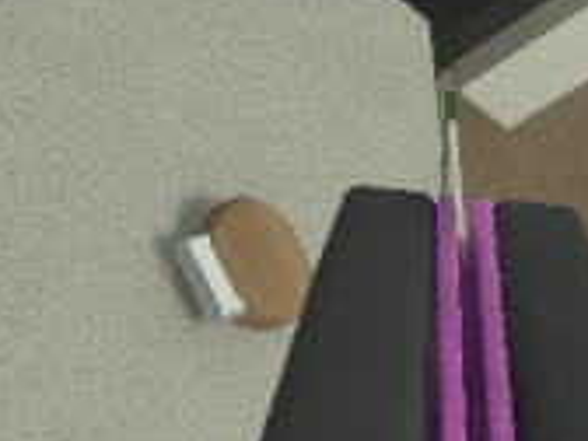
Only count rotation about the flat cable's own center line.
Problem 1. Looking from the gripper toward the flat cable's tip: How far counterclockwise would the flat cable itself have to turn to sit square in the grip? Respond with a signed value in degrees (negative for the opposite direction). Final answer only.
-5
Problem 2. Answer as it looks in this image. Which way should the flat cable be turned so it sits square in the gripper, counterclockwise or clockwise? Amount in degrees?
Clockwise, 5°
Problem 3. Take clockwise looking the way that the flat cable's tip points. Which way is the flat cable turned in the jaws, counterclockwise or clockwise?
Counterclockwise
